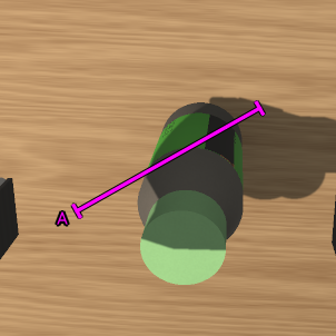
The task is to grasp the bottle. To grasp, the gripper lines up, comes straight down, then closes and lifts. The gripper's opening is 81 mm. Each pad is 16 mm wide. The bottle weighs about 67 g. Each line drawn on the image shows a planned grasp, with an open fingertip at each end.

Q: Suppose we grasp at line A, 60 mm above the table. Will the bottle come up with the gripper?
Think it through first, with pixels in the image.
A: Open fingertips: [76, 211] and [259, 108]
Way in: clear.
The fingers overlap it by 27 mm from their tips.
They meet a corner or a slope.
That's too steep for friction to hold.
Answer: No
